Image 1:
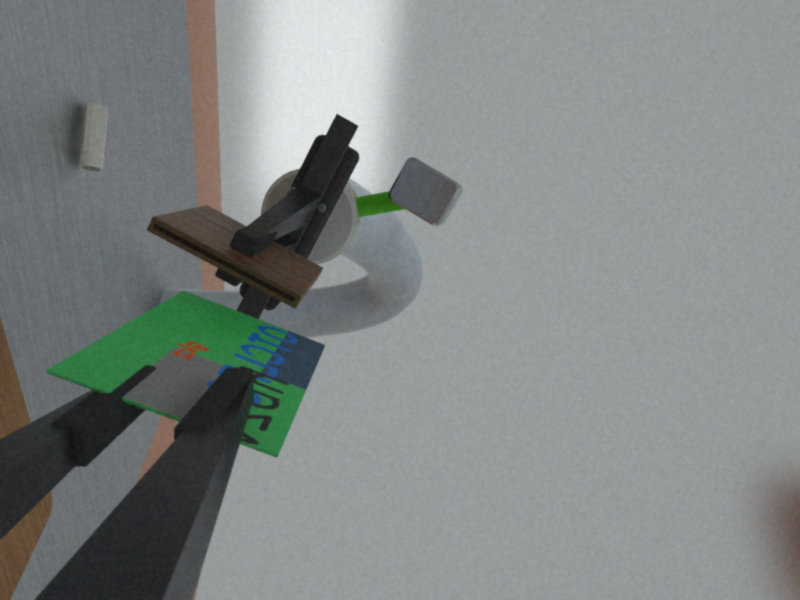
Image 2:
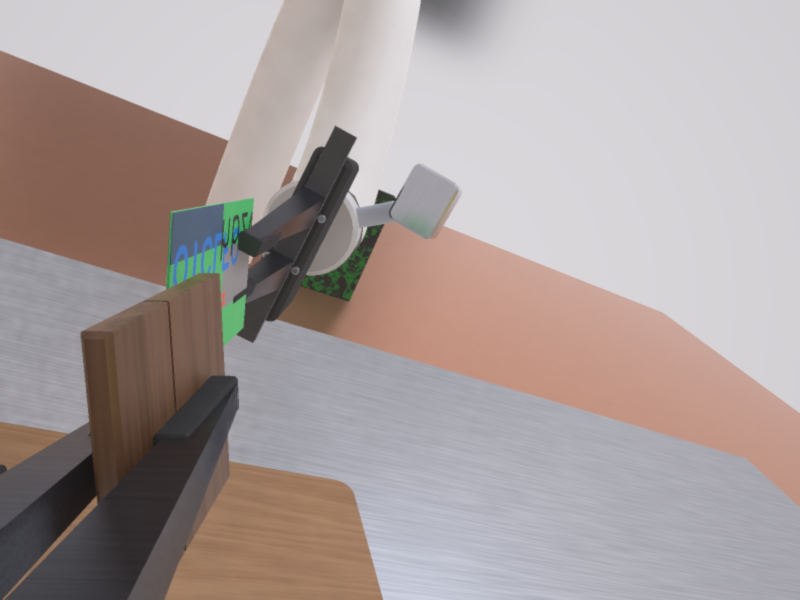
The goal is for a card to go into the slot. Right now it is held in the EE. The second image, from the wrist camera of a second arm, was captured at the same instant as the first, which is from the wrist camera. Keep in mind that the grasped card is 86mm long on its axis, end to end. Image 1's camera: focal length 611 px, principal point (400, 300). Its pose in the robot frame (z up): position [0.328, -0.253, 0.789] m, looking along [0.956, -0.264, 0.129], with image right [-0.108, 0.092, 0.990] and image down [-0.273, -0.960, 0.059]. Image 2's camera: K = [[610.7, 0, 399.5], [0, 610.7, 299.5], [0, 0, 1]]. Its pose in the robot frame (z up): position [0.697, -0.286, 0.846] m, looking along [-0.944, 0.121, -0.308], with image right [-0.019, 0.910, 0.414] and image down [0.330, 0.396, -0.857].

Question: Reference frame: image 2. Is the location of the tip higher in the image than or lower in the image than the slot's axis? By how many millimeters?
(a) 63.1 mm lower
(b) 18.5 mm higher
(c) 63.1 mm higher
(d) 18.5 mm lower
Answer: b

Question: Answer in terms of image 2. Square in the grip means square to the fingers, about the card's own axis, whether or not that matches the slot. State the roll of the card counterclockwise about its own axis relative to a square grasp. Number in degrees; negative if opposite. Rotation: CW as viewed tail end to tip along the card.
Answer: -20

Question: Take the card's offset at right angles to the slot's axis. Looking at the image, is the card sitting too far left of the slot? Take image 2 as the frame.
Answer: Yes

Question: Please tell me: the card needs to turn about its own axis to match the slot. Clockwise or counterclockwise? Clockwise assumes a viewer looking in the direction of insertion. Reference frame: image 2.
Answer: clockwise

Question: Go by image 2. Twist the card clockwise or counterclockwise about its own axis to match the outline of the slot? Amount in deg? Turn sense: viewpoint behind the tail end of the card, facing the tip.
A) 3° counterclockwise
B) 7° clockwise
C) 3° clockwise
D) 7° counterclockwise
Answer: B

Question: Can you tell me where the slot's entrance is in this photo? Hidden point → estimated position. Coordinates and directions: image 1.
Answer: (224, 263)

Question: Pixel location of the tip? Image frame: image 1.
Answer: (255, 318)

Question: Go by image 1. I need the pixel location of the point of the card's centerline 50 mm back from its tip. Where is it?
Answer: (212, 363)

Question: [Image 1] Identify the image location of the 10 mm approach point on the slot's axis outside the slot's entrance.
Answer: (216, 268)

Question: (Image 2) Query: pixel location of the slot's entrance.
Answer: (215, 377)

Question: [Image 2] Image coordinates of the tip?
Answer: (166, 311)

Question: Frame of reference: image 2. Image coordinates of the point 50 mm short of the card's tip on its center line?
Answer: (221, 279)

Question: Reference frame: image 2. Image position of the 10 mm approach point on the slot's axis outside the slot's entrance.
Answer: (225, 366)

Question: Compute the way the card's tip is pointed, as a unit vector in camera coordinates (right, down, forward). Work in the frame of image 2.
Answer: [-0.01, 0.21, -0.98]

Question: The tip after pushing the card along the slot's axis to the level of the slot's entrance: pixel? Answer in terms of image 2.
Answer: (164, 312)

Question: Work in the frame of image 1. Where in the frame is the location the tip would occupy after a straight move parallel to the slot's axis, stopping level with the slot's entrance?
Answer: (255, 318)
